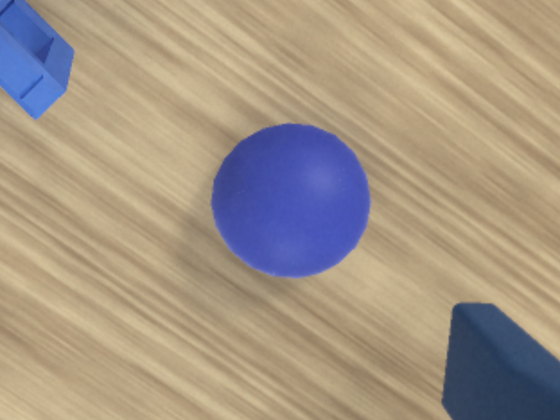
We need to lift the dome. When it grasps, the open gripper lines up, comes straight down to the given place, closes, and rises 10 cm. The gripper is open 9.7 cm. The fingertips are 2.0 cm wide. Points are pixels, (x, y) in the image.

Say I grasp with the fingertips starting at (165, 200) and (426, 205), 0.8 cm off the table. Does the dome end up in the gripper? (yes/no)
yes
